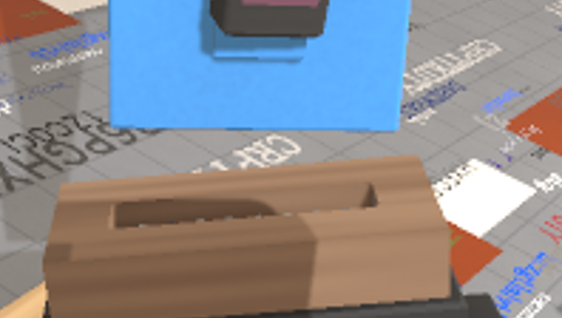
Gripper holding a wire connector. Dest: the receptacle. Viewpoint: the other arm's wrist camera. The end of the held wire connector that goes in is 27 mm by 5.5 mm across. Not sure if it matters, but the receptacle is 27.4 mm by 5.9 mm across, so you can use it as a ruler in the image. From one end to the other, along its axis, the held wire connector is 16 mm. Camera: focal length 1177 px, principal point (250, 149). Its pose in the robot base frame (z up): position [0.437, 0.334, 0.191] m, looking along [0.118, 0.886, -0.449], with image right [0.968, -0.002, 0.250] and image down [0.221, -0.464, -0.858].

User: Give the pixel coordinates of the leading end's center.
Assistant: (253, 120)
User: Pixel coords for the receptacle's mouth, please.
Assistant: (242, 204)
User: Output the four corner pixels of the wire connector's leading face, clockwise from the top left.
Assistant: (111, 107), (388, 111), (398, 133), (109, 129)
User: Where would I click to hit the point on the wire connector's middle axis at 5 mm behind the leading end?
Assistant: (255, 70)
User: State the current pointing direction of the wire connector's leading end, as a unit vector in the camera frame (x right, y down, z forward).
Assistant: [-0.04, 0.92, 0.40]
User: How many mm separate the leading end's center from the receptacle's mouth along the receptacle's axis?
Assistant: 11.5 mm
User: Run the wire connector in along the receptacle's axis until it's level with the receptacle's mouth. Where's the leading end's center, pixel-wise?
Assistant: (261, 227)
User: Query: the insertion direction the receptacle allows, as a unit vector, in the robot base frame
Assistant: [0.32, -0.06, -0.95]
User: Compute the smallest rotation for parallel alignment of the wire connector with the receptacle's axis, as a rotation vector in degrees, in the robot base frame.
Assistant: [0, -6, 1]
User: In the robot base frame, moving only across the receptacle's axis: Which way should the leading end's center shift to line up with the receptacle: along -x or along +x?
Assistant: -x
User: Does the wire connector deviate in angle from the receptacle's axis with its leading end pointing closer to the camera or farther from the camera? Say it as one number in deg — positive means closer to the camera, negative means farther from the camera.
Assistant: 0
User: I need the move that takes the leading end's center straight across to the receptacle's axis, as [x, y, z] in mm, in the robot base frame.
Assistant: [-1.7, 5.1, -0.9]
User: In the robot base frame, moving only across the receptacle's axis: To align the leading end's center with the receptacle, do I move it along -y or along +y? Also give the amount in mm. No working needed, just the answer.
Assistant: +y, 5.1 mm
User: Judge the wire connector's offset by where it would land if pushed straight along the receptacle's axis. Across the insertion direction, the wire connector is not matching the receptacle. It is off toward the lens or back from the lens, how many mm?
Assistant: Toward the lens, 5.2 mm.
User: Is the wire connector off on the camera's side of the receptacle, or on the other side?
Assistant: the camera's side
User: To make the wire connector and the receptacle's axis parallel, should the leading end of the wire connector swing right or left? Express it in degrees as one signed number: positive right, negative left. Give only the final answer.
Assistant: 6
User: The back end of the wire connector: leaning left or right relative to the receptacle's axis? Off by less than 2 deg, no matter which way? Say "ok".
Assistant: right
